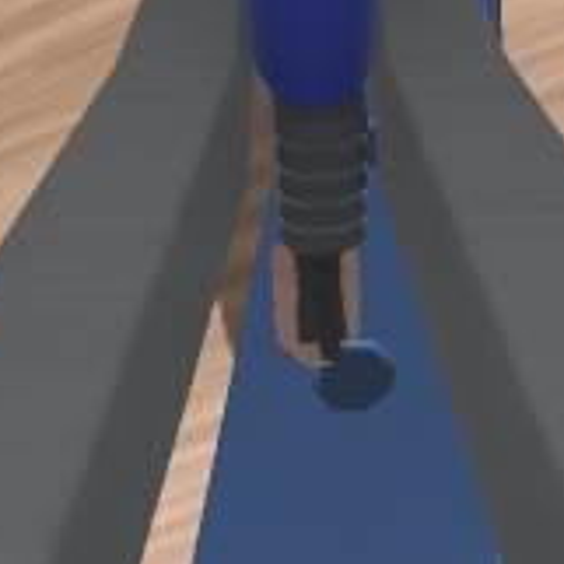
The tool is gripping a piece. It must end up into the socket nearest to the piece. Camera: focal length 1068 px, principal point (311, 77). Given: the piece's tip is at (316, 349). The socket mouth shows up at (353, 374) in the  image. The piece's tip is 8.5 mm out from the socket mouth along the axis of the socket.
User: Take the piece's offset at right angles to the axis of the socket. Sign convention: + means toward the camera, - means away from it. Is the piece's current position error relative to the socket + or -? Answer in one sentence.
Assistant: The error is +.
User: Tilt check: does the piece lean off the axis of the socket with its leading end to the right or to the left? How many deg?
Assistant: left, 8°
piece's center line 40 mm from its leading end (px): (311, 61)
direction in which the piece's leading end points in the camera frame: [0.01, 0.78, 0.63]
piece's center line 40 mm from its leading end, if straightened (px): (246, 75)
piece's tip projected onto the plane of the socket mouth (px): (327, 393)
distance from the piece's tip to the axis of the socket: 4 mm
